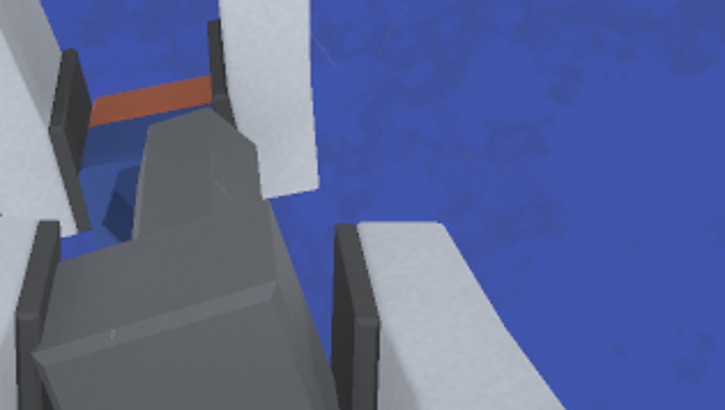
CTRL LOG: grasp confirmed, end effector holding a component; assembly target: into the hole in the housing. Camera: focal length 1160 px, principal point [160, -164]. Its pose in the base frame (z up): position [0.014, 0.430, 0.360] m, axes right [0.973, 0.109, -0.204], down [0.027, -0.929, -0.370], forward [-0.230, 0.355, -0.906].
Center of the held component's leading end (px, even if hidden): [196, 160]
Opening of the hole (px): [163, 214]
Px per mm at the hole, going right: 7.3
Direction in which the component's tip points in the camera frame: [0.03, -0.21, 0.98]
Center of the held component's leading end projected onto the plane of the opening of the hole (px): [196, 156]
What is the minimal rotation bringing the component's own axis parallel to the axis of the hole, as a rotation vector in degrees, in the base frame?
[0, 0, 0]
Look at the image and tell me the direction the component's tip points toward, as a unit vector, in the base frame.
[-0.20, 0.54, -0.82]
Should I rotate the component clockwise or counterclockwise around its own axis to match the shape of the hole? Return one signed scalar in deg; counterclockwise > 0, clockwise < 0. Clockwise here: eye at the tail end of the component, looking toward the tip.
-6.8
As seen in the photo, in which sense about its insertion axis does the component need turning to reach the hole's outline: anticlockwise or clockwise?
clockwise
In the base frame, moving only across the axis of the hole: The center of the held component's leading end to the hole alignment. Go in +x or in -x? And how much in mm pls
-x, 4.7 mm
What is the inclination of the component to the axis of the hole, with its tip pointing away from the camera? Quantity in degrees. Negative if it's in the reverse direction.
0.0
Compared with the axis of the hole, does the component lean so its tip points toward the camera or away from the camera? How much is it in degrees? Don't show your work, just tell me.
0.0°
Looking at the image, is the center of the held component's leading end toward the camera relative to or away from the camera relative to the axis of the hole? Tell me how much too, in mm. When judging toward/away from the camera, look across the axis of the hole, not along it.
Toward, 8.9 mm
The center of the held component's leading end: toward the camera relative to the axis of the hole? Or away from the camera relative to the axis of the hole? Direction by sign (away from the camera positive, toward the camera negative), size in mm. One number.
-8.9
